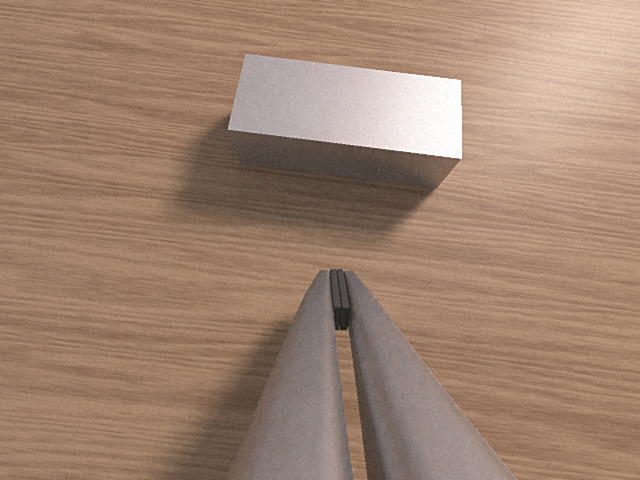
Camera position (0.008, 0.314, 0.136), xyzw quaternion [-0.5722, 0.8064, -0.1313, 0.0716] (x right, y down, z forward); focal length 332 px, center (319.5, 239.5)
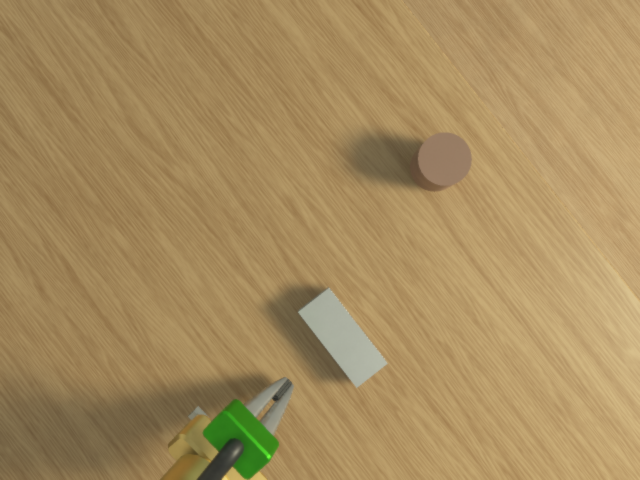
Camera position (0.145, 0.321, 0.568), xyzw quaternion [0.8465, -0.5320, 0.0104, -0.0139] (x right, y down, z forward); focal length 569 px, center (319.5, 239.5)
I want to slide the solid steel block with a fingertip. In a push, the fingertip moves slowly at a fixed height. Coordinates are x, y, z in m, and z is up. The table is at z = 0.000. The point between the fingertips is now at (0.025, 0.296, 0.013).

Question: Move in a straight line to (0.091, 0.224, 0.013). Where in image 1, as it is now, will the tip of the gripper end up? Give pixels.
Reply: (435, 93)

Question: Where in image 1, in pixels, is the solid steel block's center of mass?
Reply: (345, 123)

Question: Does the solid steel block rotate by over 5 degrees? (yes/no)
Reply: yes

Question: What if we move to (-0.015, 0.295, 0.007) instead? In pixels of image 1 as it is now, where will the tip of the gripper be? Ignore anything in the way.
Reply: (376, 385)

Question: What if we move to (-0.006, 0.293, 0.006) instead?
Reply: (372, 358)

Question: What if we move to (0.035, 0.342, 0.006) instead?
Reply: (213, 298)

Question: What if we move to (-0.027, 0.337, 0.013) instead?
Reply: (273, 476)
